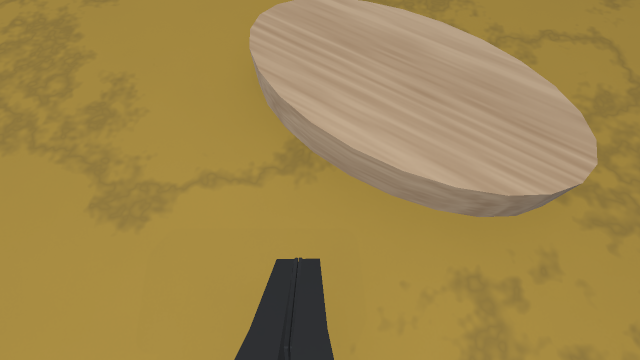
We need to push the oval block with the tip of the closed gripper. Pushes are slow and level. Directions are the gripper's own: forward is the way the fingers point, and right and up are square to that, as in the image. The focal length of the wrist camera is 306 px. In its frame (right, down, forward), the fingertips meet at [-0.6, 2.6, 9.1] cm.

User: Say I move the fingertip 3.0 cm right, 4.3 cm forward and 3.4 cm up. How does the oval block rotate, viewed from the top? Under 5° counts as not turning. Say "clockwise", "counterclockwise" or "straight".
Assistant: straight

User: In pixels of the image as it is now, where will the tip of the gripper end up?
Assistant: [381, 118]

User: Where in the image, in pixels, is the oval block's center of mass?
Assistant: [397, 96]

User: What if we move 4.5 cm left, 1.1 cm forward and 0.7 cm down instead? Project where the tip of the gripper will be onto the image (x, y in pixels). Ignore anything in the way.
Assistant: [168, 265]

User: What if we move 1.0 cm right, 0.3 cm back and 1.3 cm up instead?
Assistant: [334, 238]
